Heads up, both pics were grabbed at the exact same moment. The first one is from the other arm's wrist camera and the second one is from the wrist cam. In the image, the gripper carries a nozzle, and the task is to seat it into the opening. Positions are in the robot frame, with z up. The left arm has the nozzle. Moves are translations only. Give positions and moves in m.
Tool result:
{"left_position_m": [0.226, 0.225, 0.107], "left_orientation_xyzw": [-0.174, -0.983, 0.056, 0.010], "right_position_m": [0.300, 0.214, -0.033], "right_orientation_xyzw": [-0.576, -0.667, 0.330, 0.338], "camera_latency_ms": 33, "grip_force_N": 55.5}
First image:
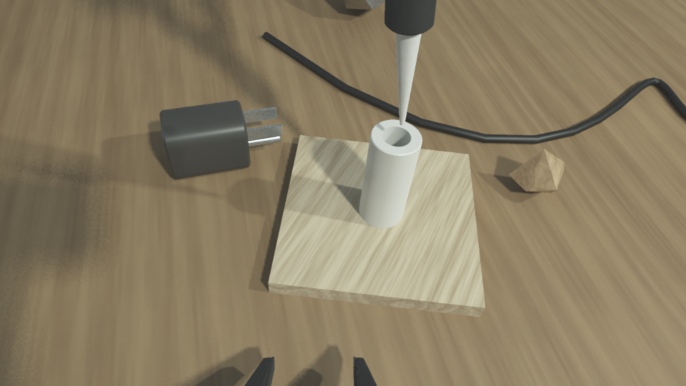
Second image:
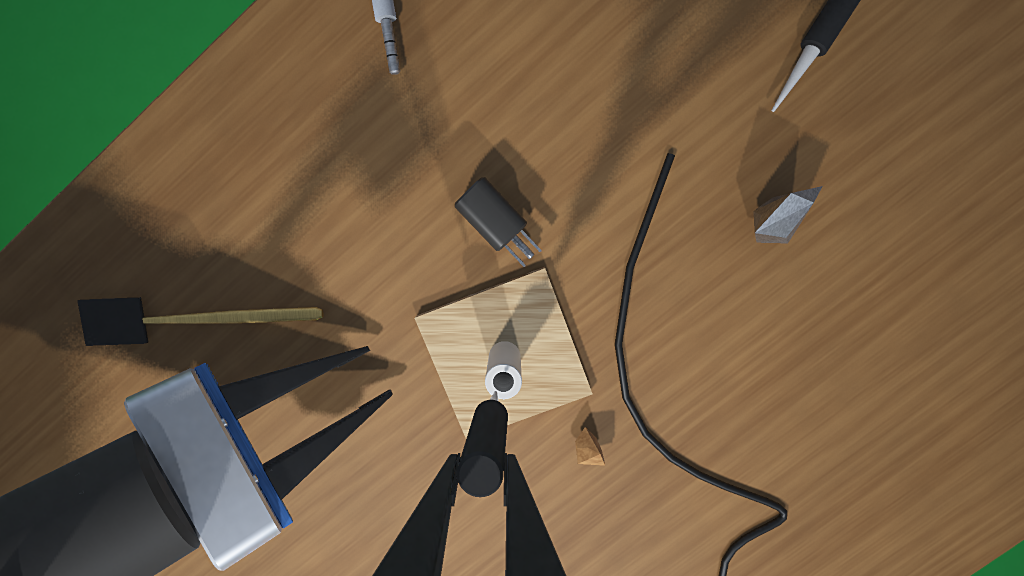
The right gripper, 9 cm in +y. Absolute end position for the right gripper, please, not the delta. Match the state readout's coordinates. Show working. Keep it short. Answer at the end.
Now at [0.300, 0.214, -0.033]
Move by [0.000, 0.090, 0.000]
x: 0.300 + 0.000 = 0.300
y: 0.214 + 0.090 = 0.304
z: -0.033 + 0.000 = -0.033
=> [0.300, 0.304, -0.033]

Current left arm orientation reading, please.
[-0.174, -0.983, 0.056, 0.010]
